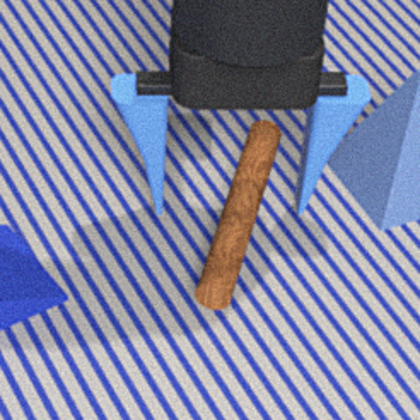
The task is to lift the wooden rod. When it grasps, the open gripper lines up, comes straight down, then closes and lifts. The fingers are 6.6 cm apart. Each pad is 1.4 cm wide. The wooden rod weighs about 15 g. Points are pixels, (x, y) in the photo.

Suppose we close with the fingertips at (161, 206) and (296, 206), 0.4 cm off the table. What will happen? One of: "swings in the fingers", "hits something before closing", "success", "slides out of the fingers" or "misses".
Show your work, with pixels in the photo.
Way in: clear.
The fingers overlap it by 1.3 cm from their tips.
Width at the pads: 1.9 cm
Once gripped, the pads press on it head-on.
Weight: about 15 g
Center of mass: (240, 209), 0.8 cm horizontally from the middle of where it's gripped
The pads can hold that.
Answer: success
